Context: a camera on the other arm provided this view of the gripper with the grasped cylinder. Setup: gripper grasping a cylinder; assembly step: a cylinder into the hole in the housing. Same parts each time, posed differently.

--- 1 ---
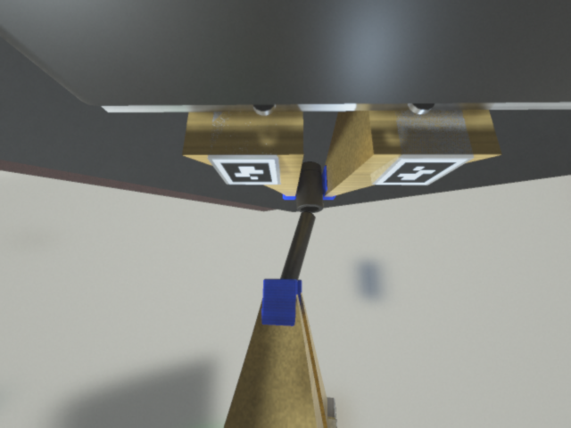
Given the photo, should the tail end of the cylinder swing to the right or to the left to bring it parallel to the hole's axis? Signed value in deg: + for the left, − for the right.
-16
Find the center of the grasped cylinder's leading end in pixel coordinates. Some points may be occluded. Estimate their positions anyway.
(308, 214)
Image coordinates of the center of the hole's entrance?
(309, 209)
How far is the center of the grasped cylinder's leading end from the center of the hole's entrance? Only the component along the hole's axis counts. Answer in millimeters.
2.3 mm

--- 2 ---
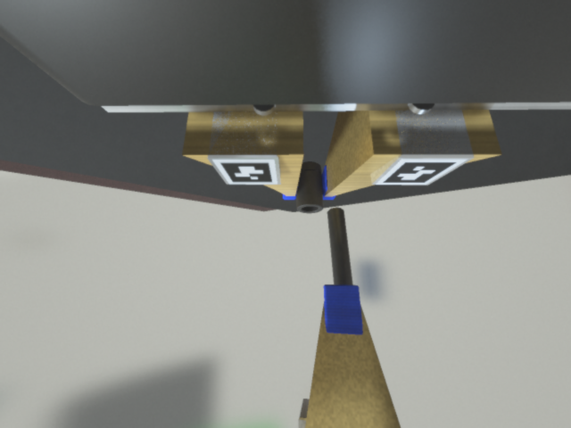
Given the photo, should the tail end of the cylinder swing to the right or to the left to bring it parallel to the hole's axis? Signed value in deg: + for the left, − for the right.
2
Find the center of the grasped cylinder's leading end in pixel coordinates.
(335, 209)
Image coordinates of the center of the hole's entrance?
(309, 209)
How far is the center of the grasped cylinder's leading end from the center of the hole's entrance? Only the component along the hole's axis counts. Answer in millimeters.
2.0 mm

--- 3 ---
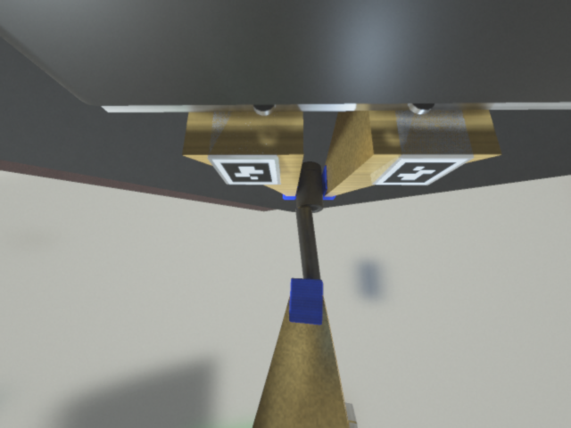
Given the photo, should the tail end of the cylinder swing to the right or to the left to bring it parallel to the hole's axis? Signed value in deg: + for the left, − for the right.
6
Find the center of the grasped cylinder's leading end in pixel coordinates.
(303, 207)
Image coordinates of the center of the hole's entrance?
(309, 209)
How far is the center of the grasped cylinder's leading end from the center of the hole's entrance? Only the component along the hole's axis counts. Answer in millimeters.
0.7 mm

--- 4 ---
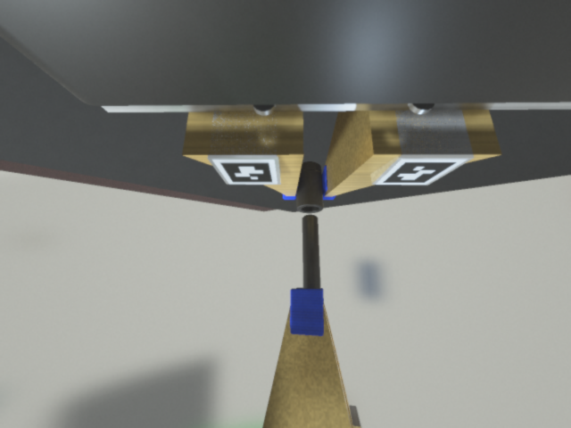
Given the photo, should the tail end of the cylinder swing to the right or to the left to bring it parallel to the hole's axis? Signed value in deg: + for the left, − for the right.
0
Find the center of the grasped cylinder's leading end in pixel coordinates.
(309, 216)
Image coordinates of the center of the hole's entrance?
(309, 209)
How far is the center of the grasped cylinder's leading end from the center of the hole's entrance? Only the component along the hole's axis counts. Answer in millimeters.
4.0 mm

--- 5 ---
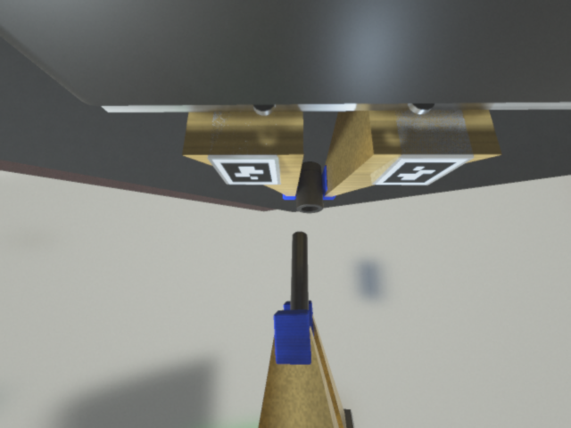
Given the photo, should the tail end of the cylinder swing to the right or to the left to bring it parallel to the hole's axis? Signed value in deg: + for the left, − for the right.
-1
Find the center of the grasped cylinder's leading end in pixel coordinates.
(299, 233)
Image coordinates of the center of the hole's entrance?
(309, 209)
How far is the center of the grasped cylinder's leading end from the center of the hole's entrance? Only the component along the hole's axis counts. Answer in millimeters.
12.1 mm

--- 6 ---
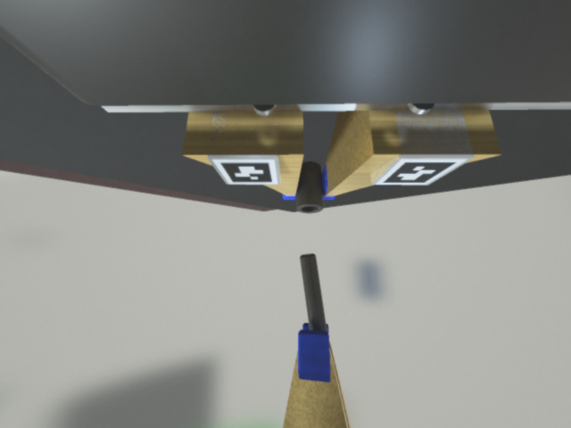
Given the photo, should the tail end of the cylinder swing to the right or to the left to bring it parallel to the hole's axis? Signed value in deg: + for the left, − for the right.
7
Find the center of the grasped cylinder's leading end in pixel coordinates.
(307, 254)
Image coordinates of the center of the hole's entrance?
(309, 209)
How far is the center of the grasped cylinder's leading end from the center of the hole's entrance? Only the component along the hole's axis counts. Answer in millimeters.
23.6 mm

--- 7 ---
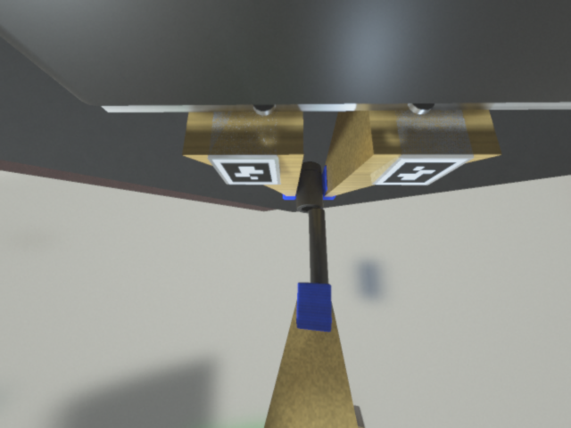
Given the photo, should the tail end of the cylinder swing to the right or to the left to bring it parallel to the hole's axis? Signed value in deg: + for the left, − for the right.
0
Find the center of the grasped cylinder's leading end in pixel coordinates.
(316, 209)
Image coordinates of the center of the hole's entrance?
(309, 209)
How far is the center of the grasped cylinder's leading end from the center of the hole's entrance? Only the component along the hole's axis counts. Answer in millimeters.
1.5 mm

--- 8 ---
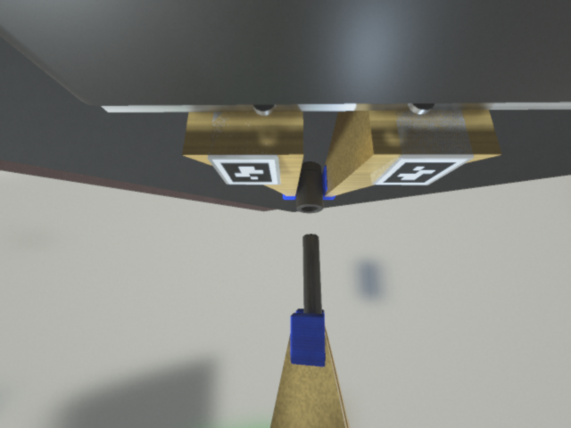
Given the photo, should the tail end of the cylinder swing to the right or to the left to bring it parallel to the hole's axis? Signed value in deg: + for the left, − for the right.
0
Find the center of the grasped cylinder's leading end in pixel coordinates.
(310, 235)
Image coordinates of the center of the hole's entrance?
(309, 209)
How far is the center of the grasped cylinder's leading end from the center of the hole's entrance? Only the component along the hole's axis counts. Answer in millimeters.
14.3 mm
